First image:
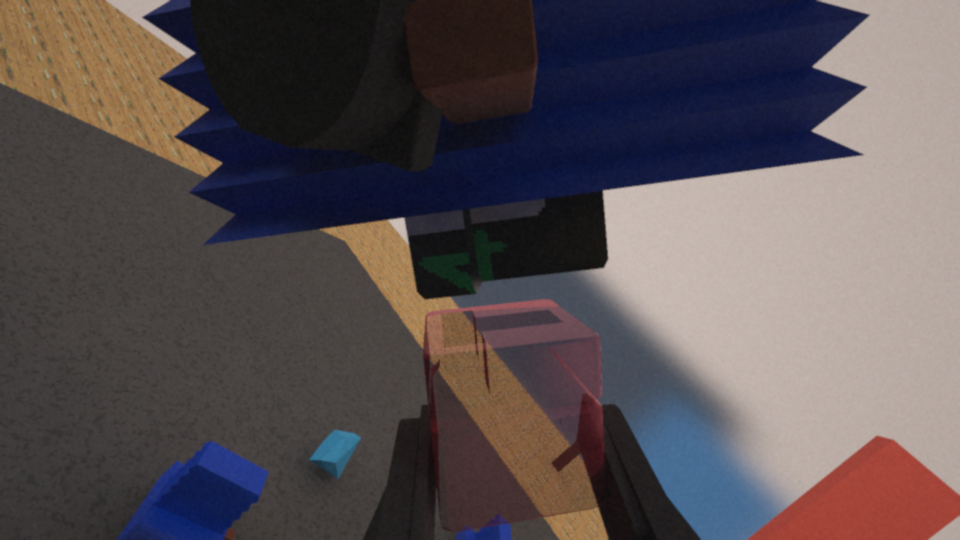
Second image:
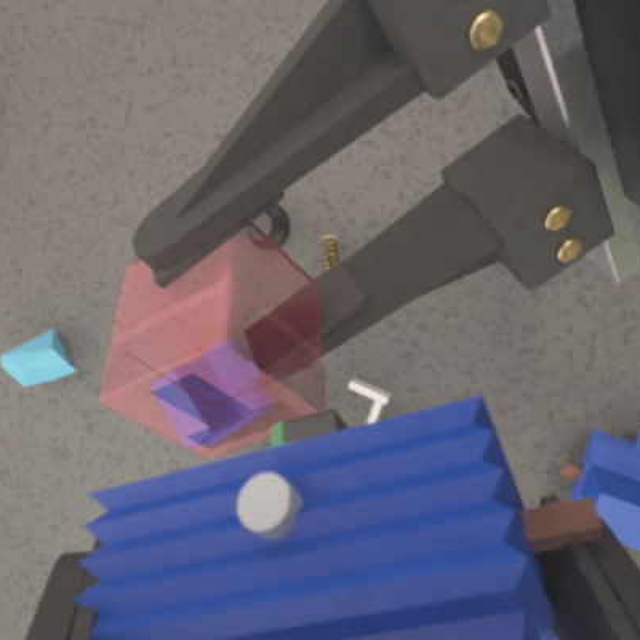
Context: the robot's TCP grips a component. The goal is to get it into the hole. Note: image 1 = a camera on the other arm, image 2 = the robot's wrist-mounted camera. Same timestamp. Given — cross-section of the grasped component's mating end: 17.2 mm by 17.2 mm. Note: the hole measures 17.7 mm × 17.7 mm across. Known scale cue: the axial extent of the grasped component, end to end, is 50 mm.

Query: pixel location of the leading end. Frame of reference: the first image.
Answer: [517, 270]
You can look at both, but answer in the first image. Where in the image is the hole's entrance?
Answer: [499, 321]
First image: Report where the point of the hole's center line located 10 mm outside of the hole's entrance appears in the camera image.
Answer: [495, 257]
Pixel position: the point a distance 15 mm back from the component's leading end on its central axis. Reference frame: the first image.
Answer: [499, 122]
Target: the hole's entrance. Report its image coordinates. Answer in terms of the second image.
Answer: [215, 409]
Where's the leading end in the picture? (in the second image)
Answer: [329, 443]
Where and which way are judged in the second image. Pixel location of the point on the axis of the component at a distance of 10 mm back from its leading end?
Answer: [338, 530]
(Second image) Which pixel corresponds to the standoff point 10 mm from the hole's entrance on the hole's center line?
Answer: [210, 477]
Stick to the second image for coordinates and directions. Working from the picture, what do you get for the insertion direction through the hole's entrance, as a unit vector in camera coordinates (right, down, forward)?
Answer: [-0.03, -0.78, 0.63]
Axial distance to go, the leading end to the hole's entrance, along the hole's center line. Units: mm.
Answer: 10.6 mm
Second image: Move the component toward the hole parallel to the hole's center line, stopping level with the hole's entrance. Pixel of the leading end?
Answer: [324, 367]
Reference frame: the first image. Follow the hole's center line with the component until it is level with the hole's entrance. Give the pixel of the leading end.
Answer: [524, 366]
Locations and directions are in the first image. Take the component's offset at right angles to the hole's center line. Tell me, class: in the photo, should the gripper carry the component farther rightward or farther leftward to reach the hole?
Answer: It should carry it farther leftward.
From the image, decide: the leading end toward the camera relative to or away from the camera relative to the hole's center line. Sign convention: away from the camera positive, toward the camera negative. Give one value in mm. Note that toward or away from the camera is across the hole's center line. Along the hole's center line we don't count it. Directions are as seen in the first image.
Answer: -17.9
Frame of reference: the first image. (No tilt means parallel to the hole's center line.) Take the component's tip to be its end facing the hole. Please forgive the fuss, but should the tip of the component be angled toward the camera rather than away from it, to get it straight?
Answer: Yes
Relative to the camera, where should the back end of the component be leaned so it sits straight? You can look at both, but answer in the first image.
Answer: Away from the camera
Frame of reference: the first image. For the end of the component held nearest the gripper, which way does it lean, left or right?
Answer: left
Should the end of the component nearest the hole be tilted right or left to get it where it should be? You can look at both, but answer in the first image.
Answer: left
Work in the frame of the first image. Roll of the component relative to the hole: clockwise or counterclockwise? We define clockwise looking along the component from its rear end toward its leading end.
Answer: clockwise
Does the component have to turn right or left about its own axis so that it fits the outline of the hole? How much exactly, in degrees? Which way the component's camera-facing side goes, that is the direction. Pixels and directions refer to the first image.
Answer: 13° right
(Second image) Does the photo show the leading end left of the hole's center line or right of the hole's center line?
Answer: right
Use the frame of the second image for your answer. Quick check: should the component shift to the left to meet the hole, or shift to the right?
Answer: It should shift to the left.
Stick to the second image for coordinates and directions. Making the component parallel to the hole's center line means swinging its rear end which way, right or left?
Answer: left
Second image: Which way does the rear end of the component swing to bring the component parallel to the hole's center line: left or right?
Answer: left
